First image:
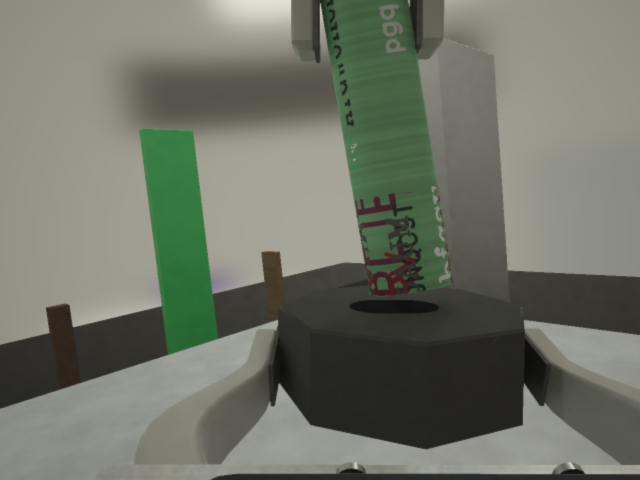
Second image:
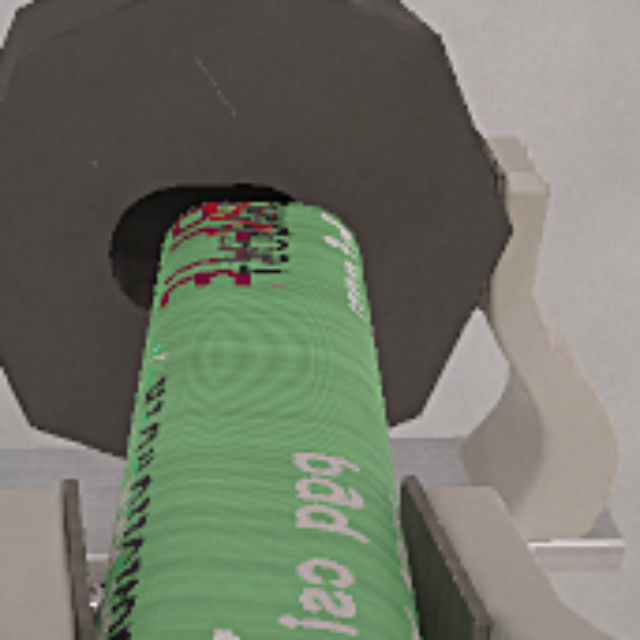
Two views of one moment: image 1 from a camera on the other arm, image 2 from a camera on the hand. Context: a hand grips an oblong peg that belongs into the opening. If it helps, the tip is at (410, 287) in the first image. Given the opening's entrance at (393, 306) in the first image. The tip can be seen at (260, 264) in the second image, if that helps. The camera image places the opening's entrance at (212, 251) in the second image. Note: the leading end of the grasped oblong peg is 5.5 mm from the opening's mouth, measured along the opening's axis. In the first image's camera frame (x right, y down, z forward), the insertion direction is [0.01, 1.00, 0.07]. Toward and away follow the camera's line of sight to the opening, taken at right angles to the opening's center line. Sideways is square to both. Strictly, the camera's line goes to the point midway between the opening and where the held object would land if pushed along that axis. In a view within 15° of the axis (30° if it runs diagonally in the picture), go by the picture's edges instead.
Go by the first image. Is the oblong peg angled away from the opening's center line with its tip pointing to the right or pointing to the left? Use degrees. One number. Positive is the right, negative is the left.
10
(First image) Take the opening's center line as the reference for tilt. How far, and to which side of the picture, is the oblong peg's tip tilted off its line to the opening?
10° to the right
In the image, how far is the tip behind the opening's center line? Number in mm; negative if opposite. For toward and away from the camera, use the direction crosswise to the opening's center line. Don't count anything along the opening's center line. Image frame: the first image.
1.1
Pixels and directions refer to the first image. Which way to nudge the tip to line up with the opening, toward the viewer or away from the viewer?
toward
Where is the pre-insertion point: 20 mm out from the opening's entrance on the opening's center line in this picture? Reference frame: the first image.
(393, 236)
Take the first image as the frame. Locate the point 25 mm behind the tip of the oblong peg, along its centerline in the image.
(396, 200)
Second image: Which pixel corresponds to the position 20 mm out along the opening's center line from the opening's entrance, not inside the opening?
(237, 315)
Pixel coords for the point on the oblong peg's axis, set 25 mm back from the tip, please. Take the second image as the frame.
(259, 348)
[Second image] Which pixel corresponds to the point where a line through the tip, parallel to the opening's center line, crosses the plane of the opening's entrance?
(252, 247)
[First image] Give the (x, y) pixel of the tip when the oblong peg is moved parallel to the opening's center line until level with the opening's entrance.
(410, 305)
